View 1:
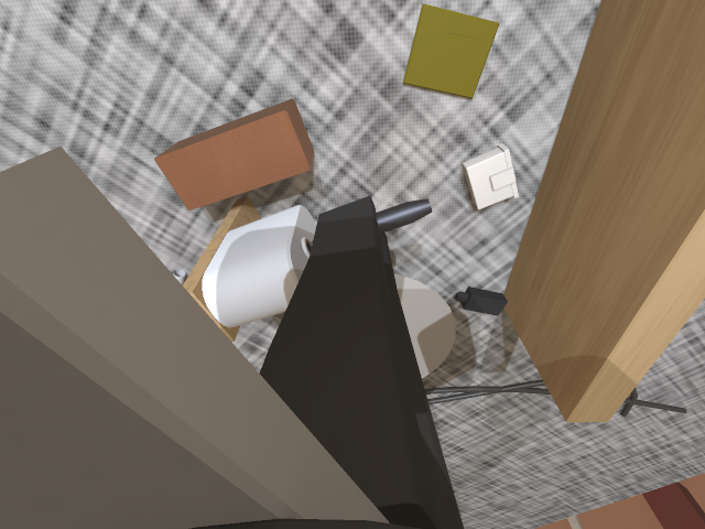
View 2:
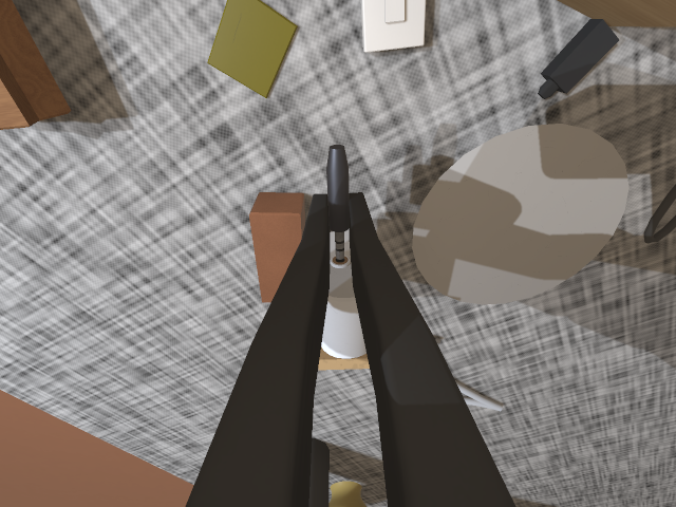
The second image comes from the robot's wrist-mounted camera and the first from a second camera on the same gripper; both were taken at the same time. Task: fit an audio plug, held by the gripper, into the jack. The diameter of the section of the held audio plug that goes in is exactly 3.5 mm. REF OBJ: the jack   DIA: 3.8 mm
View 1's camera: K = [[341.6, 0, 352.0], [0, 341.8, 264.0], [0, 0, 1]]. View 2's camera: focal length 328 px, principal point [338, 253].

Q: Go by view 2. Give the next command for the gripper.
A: It's lined up and straight, so slide it straight in.
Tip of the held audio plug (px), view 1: [311, 246]
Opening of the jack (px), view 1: [309, 247]
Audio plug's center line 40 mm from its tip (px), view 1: [419, 208]
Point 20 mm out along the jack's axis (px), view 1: [361, 229]
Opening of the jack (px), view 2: [340, 259]
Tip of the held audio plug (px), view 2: [340, 257]
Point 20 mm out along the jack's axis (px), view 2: [338, 215]
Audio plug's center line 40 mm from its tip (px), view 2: [337, 157]
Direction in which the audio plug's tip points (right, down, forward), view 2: [0.03, 0.82, 0.58]
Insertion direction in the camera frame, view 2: [0.03, 0.82, 0.58]
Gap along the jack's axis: 1.0 mm
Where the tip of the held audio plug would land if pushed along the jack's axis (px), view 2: [340, 260]
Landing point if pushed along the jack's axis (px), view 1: [309, 247]
